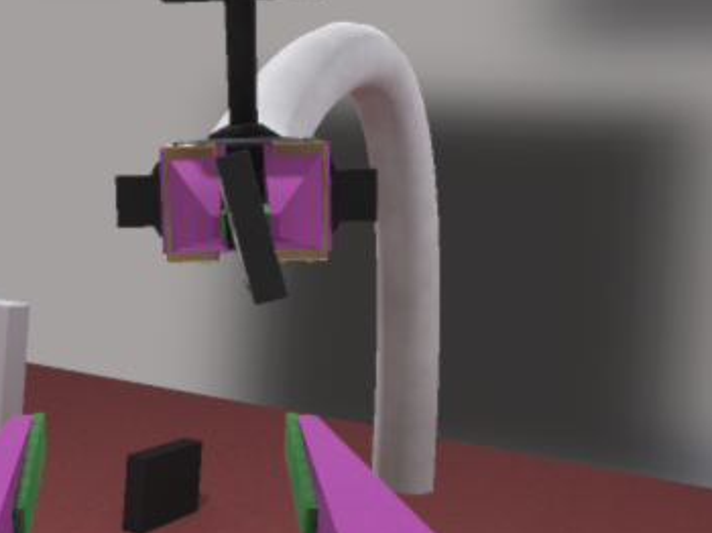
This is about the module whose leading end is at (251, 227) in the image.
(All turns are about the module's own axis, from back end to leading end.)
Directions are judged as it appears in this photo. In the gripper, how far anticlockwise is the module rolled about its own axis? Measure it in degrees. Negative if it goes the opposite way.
13.6
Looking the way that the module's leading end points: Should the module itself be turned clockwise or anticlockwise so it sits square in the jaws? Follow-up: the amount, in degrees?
anticlockwise, 13.6 deg
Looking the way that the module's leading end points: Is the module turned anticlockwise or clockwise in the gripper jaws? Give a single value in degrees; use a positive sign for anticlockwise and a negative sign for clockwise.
-13.6
